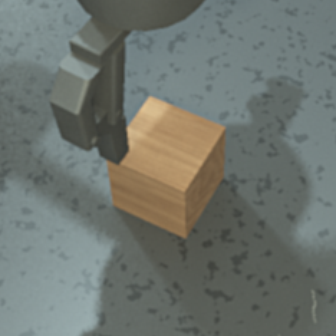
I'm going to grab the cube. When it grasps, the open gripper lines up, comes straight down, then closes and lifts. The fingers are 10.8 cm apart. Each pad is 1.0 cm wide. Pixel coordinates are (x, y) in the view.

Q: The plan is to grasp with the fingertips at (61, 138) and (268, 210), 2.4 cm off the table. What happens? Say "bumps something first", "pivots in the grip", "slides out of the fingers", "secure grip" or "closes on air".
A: secure grip
